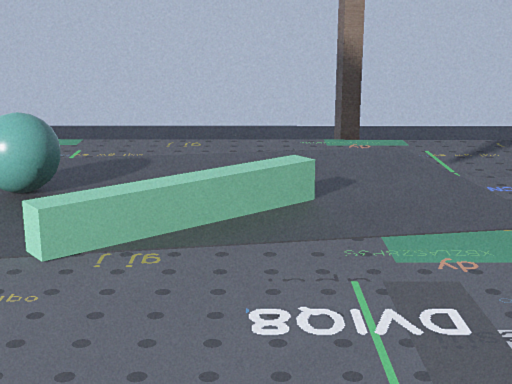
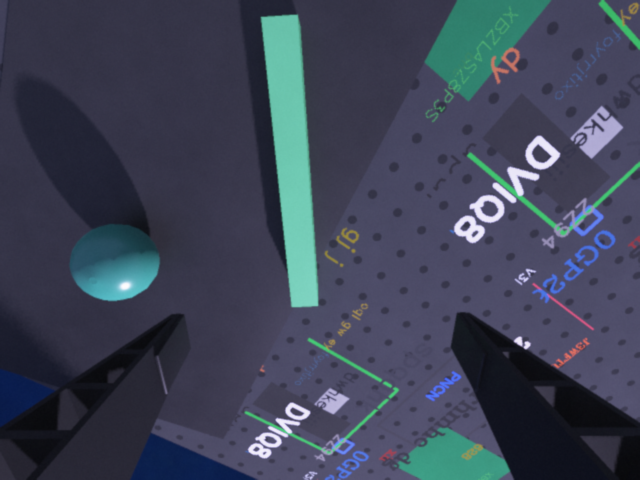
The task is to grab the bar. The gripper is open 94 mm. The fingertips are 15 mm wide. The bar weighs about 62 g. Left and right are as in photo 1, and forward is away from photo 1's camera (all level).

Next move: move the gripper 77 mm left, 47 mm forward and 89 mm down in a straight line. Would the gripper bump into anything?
Yes.
